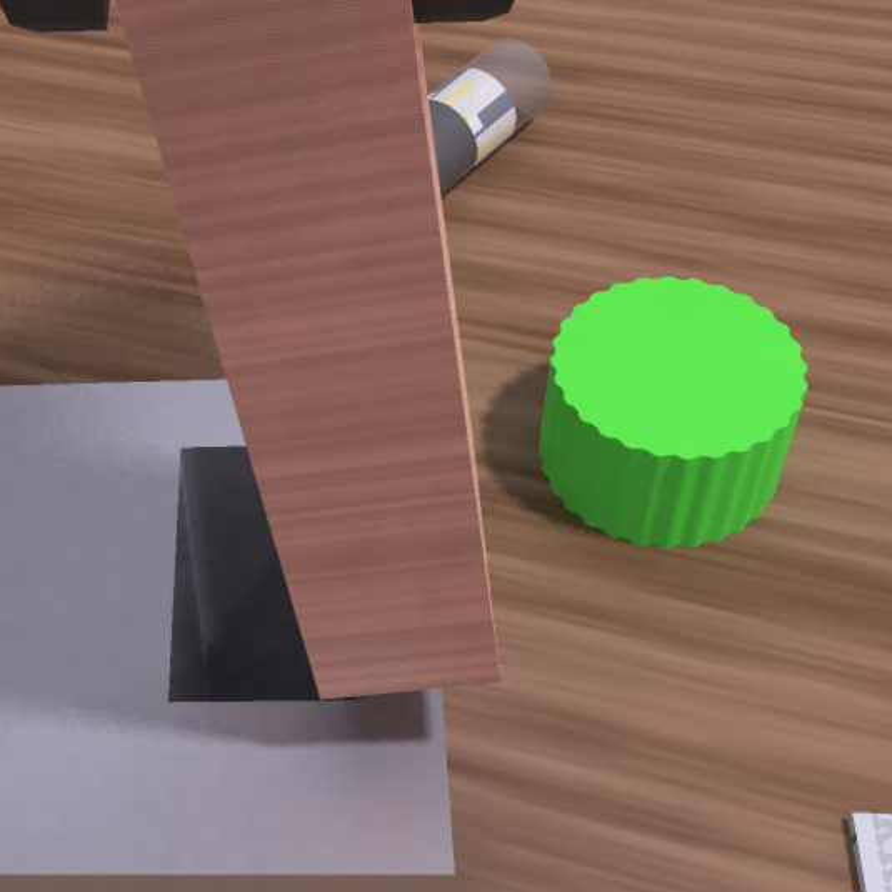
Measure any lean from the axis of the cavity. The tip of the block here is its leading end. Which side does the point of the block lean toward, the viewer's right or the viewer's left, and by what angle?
The viewer's right, 8°
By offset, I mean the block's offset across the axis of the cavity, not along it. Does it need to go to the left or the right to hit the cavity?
left
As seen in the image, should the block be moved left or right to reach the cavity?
Left
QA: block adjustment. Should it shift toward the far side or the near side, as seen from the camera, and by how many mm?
Far side, 6.3 mm
